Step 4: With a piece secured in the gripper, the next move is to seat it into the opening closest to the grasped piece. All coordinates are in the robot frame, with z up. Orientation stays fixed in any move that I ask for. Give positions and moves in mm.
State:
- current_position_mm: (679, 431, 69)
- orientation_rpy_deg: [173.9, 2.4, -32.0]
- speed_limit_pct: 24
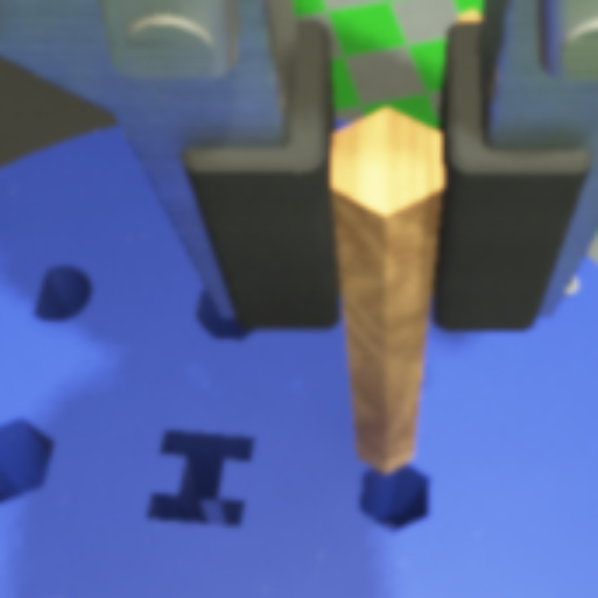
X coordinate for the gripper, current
679

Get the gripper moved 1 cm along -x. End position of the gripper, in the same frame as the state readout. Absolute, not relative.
(669, 431, 69)
